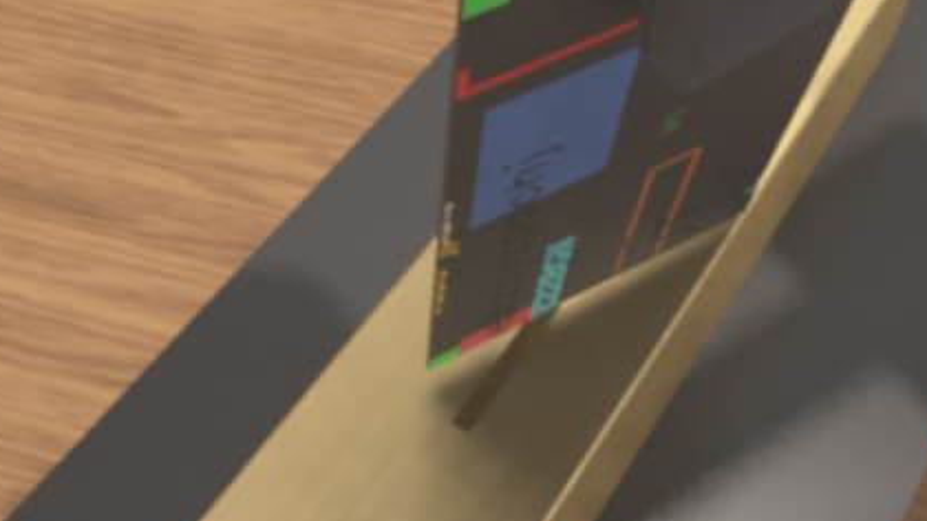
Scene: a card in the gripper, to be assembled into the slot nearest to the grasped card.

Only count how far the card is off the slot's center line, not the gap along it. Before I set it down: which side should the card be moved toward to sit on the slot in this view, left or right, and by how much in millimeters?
Left, 4 millimeters
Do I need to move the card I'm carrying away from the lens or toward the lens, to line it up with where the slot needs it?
I need to move it away from the lens.
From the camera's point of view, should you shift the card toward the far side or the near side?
The far side
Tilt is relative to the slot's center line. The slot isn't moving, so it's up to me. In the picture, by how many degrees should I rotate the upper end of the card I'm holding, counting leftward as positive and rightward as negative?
6°
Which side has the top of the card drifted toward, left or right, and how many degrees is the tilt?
Right, 6°
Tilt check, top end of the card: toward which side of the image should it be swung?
Left
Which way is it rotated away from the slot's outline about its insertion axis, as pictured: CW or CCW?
CW
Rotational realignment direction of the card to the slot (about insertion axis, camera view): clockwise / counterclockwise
counterclockwise
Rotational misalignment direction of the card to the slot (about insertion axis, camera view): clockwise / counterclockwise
clockwise
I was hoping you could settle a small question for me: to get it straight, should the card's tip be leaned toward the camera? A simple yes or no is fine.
Yes
